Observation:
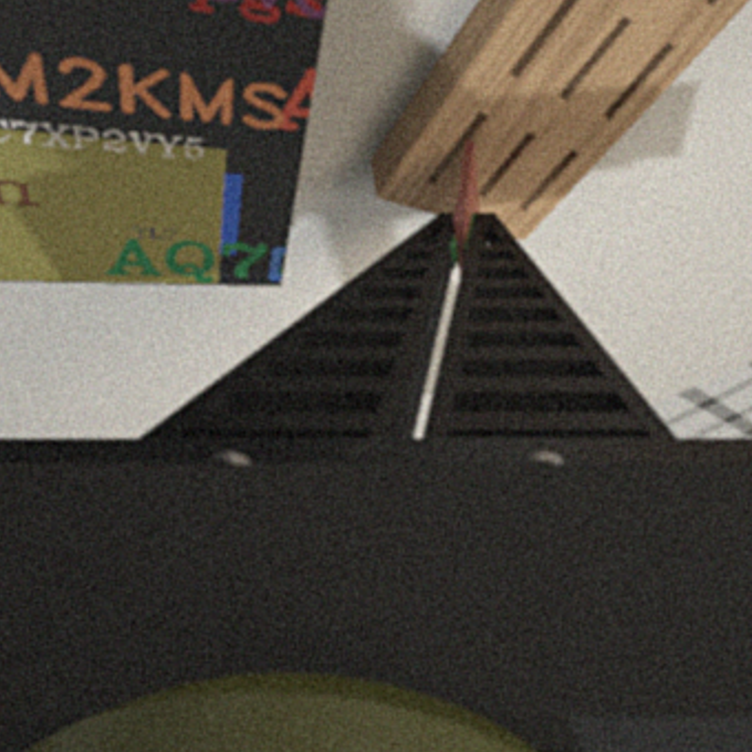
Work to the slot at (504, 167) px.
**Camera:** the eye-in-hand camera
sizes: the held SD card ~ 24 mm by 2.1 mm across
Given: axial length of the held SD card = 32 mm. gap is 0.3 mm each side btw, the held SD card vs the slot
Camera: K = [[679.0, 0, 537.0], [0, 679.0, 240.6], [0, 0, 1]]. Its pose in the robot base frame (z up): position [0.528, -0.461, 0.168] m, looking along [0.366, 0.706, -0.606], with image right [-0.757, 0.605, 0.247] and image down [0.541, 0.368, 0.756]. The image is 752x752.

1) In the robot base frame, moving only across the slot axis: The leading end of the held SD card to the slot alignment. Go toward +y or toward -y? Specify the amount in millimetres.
5.5 mm +y

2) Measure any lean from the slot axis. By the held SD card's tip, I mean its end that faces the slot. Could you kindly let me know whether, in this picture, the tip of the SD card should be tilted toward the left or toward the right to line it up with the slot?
The tip should be tilted toward the left.

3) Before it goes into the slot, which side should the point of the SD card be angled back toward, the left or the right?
It should be angled back toward the left.

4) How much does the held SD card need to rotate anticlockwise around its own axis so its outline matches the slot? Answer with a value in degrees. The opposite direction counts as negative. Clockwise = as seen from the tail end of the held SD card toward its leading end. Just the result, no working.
-36

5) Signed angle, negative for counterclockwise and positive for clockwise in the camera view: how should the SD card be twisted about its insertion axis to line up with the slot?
36°

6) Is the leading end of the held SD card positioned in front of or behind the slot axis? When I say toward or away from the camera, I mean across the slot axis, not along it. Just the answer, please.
in front

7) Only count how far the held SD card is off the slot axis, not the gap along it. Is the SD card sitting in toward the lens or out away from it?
in

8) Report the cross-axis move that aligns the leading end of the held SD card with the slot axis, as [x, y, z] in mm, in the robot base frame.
[-6.8, 5.5, 0.0]

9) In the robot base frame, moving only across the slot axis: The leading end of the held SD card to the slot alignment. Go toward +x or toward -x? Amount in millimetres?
6.8 mm -x

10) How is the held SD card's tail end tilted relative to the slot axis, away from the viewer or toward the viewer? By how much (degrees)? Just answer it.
13° toward

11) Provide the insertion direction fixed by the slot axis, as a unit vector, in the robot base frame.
[0.00, 0.00, -1.00]

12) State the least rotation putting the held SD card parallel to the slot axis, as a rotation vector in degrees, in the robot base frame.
[-18, -4, 0]
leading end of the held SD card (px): (473, 180)
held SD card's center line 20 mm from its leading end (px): (467, 230)
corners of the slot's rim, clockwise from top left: (528, 132), (536, 136), (482, 199), (474, 196)
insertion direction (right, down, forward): [-0.25, -0.76, 0.61]
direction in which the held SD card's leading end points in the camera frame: [0.00, -0.65, 0.76]
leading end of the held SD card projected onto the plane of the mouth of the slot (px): (471, 173)
